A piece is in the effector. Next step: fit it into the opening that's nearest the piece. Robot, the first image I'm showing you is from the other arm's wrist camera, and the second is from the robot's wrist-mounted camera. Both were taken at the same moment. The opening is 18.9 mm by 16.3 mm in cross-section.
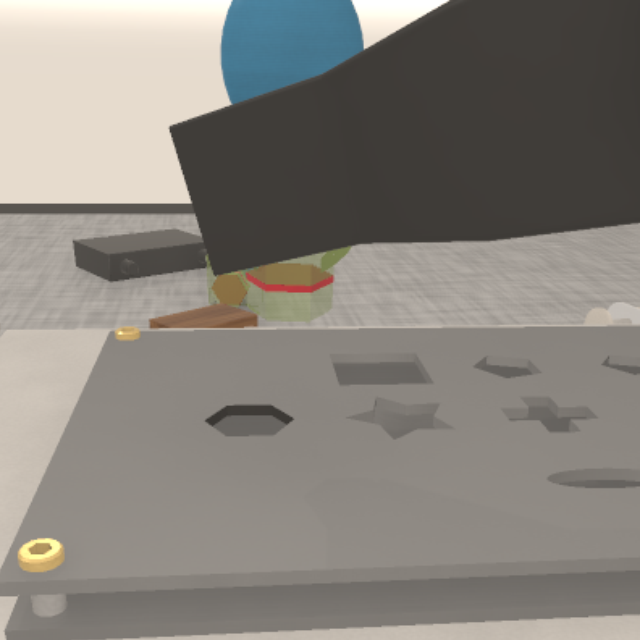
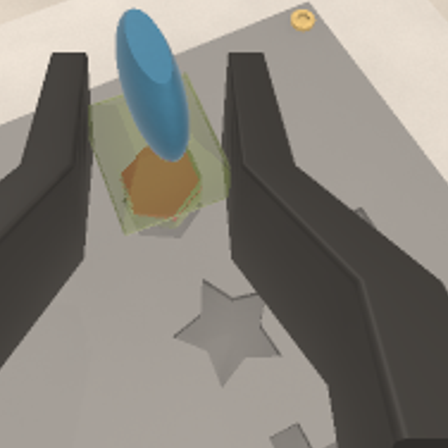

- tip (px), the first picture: (289, 309)
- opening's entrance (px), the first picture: (249, 419)
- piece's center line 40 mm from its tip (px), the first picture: (292, 74)
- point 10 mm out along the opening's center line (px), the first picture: (248, 374)
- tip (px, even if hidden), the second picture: (161, 195)
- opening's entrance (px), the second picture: (162, 204)
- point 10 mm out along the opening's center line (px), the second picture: (162, 185)
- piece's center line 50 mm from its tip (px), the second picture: (149, 60)
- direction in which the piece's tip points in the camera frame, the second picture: [0.04, 0.52, 0.85]
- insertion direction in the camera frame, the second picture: [0.00, 0.55, 0.84]
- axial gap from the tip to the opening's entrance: 24.5 mm
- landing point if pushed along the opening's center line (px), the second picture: (160, 241)
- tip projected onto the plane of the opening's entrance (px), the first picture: (289, 427)
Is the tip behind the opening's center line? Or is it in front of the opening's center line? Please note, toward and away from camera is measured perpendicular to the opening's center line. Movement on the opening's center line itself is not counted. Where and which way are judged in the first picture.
in front
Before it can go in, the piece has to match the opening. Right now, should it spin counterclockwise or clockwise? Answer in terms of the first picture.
counterclockwise
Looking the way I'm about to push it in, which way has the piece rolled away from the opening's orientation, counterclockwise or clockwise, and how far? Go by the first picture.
Clockwise, 6°.
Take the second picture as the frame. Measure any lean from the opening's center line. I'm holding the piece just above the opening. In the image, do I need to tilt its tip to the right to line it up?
No
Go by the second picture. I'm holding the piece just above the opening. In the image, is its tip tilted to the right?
Yes
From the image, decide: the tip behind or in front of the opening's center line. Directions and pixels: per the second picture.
in front
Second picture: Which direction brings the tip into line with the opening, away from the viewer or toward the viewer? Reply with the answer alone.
away
